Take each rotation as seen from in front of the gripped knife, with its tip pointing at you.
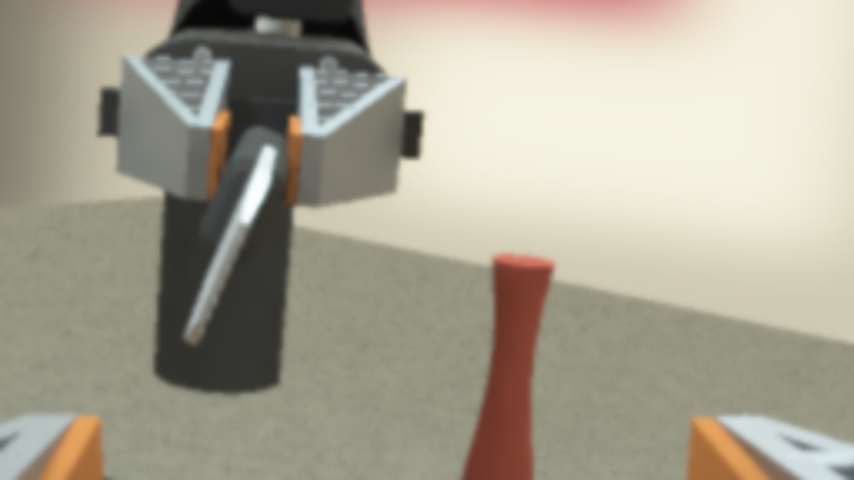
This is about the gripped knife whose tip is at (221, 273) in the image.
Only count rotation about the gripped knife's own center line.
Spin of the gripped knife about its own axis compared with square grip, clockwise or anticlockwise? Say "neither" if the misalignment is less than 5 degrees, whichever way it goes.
Clockwise

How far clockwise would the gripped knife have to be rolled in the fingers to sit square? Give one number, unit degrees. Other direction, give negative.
-20
